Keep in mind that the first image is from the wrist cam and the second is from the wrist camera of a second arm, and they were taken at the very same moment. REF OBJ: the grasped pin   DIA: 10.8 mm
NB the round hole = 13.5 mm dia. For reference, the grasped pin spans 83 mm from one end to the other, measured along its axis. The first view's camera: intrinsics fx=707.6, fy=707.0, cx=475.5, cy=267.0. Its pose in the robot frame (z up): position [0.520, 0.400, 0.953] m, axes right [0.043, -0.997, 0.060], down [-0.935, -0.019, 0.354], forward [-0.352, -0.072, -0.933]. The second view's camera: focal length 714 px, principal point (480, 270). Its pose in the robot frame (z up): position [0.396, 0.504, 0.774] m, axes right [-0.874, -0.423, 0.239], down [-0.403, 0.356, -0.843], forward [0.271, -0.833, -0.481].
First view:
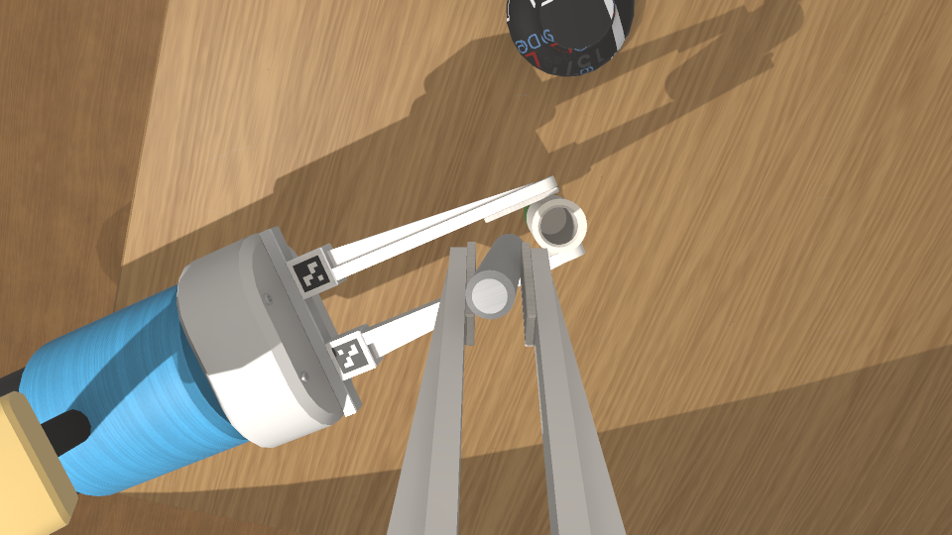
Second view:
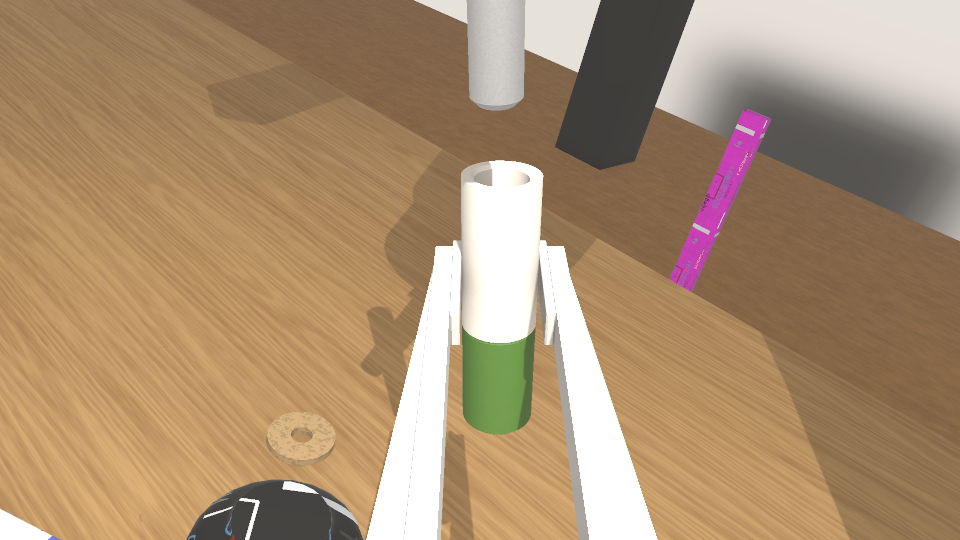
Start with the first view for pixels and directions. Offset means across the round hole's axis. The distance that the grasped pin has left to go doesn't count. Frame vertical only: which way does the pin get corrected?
Toward the top
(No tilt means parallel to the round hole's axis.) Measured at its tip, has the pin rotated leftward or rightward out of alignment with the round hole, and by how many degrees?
Rightward, 4.3°
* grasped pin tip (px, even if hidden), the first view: (509, 249)
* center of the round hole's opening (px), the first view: (559, 226)
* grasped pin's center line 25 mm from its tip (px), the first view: (505, 259)
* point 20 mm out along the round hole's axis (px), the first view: (565, 231)
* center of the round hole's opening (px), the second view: (501, 175)
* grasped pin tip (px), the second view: (496, 103)
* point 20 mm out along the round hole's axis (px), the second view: (503, 91)
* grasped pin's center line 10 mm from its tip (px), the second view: (496, 53)
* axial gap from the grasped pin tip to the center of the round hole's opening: 22.7 mm
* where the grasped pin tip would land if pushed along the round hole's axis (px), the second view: (494, 208)
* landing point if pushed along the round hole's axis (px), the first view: (507, 242)
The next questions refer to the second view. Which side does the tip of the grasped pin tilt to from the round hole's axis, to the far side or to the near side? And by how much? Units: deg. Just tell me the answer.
4.1° to the far side
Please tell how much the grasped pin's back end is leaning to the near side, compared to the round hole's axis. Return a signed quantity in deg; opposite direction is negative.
4.1
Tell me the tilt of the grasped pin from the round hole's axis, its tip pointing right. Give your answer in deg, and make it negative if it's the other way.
1.3
